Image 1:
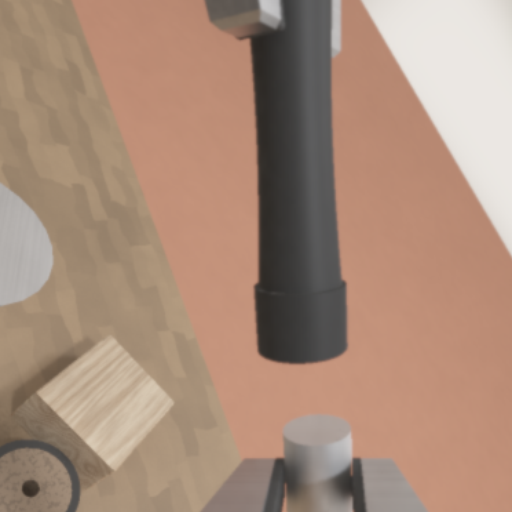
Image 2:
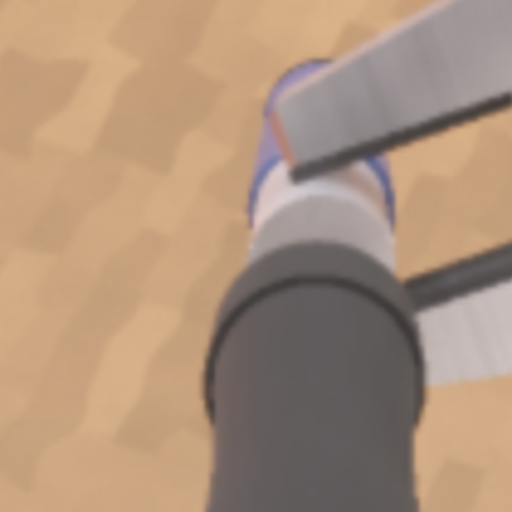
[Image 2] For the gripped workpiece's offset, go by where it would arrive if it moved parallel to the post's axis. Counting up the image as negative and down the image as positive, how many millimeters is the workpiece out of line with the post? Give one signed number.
+3 mm
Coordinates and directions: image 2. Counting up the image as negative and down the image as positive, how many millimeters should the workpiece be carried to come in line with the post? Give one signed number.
-3 mm
